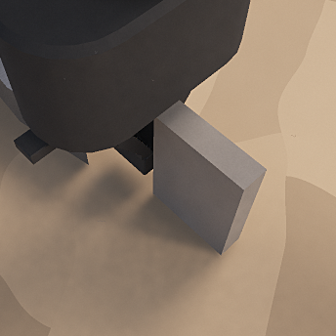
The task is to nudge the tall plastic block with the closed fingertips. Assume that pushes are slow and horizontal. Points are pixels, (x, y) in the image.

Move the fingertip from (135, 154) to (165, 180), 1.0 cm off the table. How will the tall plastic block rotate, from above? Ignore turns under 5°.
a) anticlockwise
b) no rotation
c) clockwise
b
